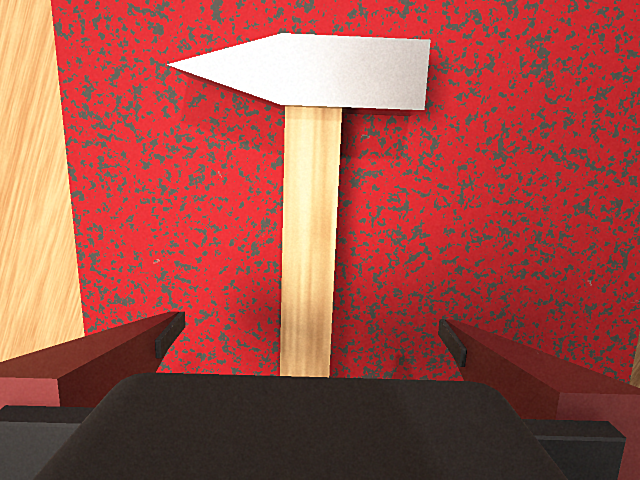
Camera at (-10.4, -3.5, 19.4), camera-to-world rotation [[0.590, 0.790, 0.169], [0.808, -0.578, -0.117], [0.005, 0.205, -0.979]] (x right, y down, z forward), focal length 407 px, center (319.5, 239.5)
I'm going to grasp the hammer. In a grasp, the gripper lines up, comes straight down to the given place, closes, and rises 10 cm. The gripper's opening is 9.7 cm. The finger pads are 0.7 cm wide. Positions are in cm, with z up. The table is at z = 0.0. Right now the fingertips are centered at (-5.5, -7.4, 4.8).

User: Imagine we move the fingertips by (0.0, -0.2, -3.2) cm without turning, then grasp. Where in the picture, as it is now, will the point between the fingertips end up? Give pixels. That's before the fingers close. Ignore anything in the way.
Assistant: (309, 298)

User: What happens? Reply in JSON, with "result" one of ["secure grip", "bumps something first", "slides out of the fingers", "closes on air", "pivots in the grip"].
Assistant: {"result": "pivots in the grip"}

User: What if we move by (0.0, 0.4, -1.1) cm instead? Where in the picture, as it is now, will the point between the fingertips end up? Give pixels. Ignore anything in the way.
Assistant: (319, 306)
